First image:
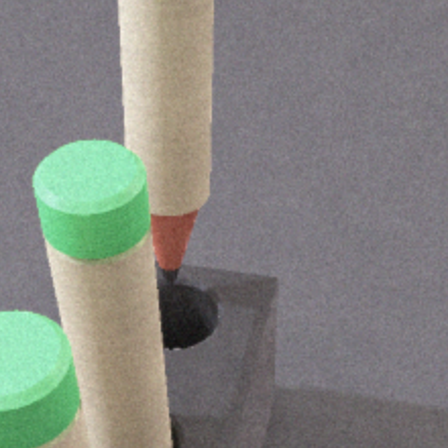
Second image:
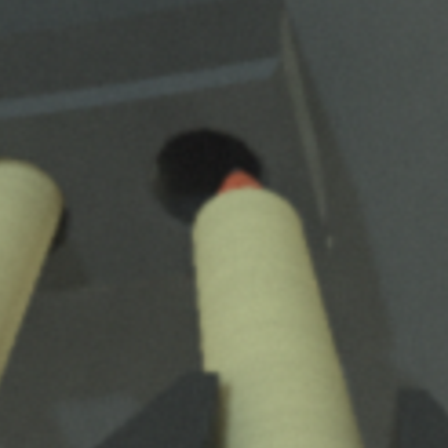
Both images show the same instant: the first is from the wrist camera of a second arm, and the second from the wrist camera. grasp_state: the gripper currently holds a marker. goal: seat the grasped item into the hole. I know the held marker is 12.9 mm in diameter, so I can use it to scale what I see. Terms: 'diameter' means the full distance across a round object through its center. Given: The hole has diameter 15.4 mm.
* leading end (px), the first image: (170,284)
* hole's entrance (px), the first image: (174,313)
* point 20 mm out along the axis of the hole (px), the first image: (167,223)
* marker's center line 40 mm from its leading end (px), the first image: (167,69)
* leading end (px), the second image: (237,171)
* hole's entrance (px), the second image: (207,182)
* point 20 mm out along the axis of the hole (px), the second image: (200,248)
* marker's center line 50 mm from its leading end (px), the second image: (272,371)
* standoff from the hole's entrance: 2.0 mm
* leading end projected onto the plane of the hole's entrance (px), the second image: (237,166)
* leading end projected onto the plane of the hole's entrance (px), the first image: (170,292)
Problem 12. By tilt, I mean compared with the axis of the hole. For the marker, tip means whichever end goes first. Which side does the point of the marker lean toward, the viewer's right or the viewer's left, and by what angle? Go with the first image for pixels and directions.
The viewer's left, 3°
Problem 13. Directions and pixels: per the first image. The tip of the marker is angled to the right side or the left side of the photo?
It is angled to the left side.
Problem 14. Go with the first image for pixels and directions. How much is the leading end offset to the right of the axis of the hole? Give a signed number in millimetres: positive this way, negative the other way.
-0.3
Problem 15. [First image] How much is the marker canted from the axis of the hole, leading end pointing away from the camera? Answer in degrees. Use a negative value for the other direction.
-4
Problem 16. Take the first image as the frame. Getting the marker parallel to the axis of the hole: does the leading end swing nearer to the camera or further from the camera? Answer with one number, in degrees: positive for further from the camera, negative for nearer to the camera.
4
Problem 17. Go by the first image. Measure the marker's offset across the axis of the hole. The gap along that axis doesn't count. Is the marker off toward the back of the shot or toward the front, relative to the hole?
Toward the back
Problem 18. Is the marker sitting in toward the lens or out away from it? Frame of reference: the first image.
out
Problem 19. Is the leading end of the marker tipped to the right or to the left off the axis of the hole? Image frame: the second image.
left
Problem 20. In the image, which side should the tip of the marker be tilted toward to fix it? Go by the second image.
Right
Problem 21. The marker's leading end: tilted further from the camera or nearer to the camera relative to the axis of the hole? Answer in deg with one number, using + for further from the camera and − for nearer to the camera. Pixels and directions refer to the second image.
0
